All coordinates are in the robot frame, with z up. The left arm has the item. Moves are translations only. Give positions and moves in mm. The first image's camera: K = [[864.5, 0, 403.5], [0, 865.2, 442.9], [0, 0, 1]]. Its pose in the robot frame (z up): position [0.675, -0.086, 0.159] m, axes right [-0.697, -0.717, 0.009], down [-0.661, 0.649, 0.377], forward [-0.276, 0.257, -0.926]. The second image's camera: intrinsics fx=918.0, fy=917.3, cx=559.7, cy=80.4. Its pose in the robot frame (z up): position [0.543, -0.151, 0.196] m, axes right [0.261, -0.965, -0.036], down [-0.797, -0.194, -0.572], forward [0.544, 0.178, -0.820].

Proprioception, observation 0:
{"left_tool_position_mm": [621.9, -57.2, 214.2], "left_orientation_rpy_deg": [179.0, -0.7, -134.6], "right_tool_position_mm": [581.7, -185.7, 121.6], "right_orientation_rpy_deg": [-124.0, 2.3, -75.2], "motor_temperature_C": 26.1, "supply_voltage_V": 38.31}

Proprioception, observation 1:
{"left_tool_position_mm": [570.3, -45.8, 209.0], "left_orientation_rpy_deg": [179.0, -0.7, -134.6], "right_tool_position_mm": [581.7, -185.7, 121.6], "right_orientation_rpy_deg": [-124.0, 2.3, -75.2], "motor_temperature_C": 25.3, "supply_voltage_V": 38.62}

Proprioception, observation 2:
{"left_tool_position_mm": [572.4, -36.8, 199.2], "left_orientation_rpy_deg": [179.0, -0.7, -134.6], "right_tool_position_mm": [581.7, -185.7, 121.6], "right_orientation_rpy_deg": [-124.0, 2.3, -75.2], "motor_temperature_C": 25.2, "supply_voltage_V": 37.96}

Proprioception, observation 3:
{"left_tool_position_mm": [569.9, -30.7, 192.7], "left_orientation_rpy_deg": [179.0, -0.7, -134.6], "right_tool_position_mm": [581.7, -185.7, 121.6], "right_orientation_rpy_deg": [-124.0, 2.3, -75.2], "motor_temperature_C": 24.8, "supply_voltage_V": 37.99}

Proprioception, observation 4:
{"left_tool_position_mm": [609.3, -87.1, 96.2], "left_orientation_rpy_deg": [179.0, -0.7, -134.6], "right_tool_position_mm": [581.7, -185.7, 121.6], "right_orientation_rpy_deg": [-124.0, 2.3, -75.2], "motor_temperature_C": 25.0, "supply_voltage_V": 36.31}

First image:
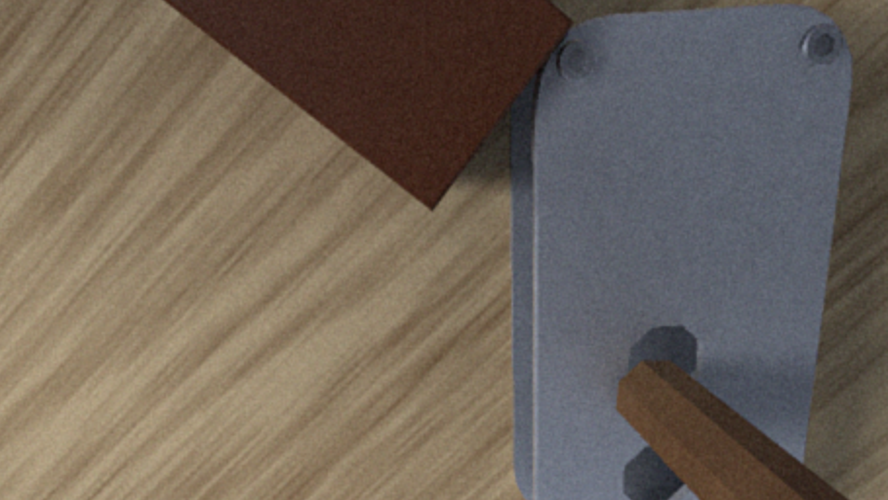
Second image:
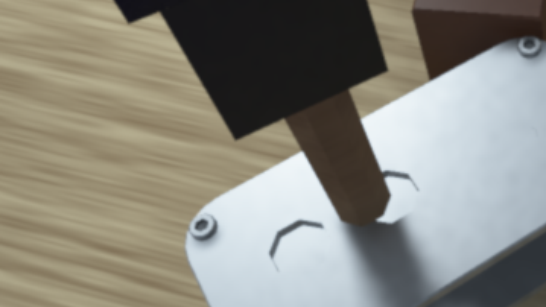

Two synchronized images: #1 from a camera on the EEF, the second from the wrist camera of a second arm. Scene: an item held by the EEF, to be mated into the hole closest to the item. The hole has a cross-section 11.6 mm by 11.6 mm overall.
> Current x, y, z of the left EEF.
[609.3, -87.1, 96.2]
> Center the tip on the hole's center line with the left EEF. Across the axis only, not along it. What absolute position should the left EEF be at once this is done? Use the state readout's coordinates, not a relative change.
[611.6, -91.9, 96.2]
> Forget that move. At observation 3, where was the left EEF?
[569.9, -30.7, 192.7]
